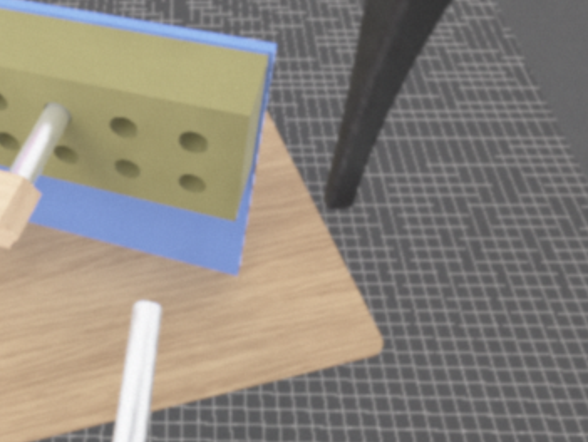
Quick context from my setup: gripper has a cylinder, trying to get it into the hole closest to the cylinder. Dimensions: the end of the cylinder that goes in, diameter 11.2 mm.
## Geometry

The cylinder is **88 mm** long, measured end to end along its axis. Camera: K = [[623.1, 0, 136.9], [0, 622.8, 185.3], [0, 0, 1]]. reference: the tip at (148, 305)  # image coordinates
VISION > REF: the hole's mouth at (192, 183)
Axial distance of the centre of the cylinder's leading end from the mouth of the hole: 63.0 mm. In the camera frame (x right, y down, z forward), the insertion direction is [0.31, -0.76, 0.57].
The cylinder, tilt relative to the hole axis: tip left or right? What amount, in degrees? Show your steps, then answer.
Tip at (148, 305)
30 mm back along its center line: (137, 385)
If it were straight, that would be at (122, 380)
The difference has a component of 16.0 px right
At about 2.86 px/mm, that's 16.0 / 2.86 = 5.6 mm
Its rear end leans asin(5.6 / 30) = 11° that way, so its tip points left
Answer: 11° left
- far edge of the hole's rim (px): (189, 191)
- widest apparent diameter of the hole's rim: 29 px
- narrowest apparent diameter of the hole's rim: 17 px
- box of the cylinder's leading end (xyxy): [135, 300, 160, 310]
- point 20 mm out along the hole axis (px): (179, 219)
